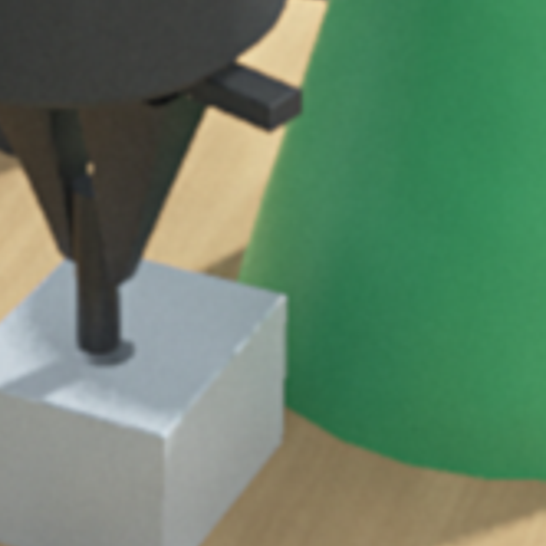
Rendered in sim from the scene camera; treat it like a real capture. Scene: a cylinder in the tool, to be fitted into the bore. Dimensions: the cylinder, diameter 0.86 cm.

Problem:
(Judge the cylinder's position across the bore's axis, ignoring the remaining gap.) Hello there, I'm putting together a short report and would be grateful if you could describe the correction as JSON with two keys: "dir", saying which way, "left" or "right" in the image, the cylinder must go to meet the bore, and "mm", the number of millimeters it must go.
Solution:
{"dir": "right", "mm": 1.4}
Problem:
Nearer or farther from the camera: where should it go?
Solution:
farther
